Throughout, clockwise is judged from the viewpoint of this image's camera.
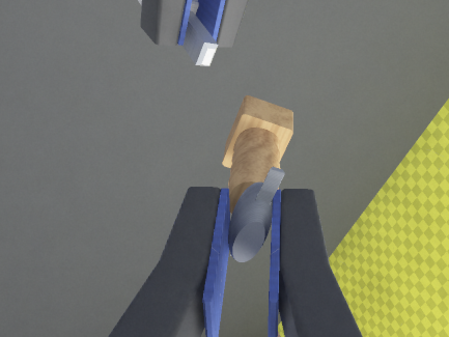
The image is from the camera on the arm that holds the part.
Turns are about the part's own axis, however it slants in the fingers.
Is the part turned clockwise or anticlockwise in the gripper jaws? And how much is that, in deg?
Clockwise, 20°
